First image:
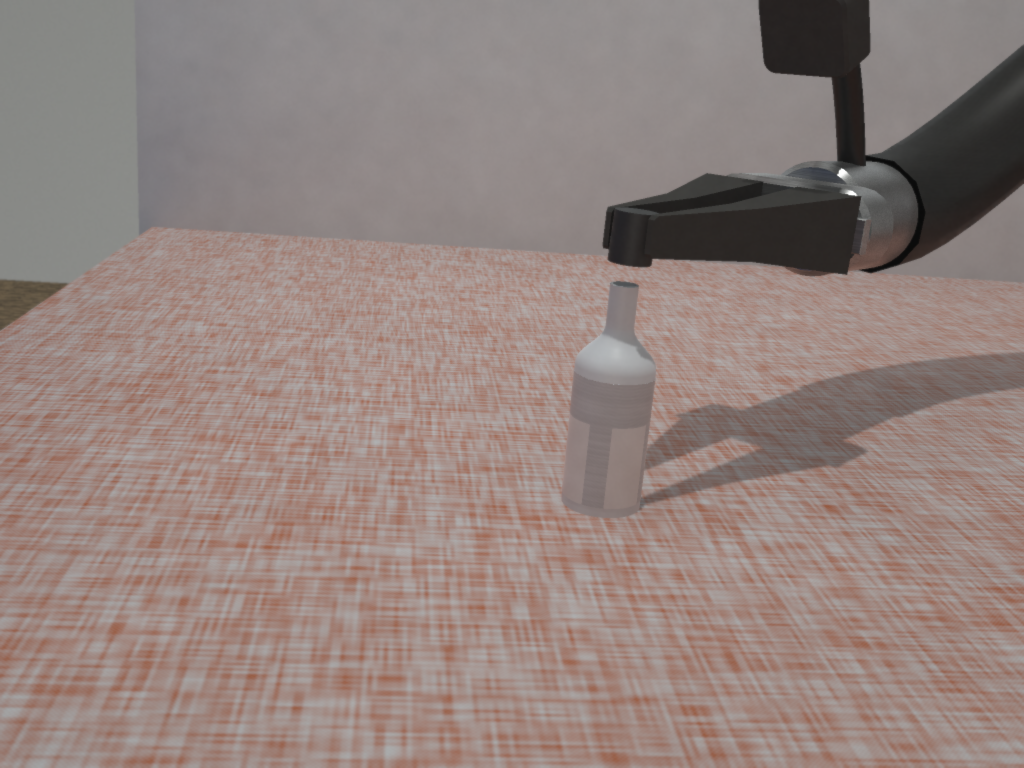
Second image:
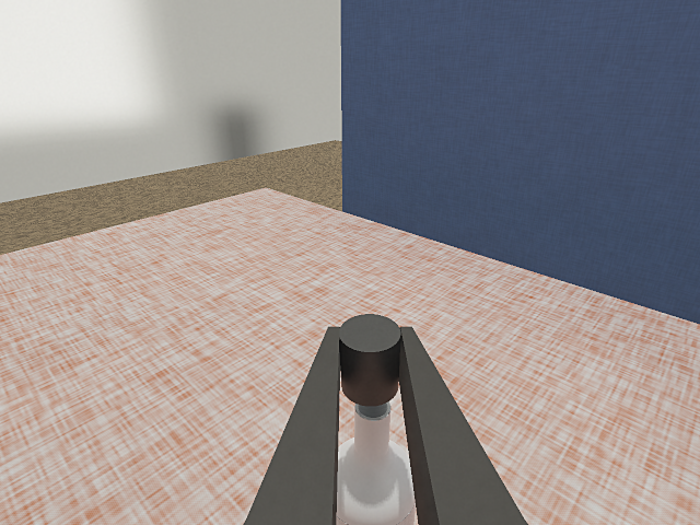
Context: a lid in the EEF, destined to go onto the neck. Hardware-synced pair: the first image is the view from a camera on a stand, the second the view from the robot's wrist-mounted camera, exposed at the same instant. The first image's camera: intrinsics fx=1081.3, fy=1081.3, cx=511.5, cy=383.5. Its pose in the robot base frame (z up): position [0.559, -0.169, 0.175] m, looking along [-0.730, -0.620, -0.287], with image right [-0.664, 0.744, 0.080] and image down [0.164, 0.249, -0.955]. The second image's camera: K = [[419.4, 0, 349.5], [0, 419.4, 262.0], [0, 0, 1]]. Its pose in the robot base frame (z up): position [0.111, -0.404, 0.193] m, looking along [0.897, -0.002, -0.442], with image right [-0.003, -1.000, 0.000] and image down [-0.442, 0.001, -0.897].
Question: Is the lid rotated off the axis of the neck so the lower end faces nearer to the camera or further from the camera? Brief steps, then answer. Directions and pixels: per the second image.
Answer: If it were straight, the lid would be seen about 48° from end-on
It's seen about 45° from end-on
Its tail end leans 48 - 45 = 3° nearer to the camera, so its lower end points further from the camera
=> further
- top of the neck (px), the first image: [624, 284]
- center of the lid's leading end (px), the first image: [629, 262]
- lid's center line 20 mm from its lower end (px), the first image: [637, 212]
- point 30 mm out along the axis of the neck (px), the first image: [633, 208]
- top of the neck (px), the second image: [372, 406]
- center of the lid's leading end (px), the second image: [369, 385]
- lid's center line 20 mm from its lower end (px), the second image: [369, 333]
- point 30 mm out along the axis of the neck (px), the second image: [375, 327]
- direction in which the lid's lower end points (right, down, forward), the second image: [0.02, 0.88, 0.47]
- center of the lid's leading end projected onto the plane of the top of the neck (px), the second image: [369, 406]
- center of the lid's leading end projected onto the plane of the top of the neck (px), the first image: [626, 284]
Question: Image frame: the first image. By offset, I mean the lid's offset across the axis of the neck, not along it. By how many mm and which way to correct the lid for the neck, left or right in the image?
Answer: 0.9 mm left
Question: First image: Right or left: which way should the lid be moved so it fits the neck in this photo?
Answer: left
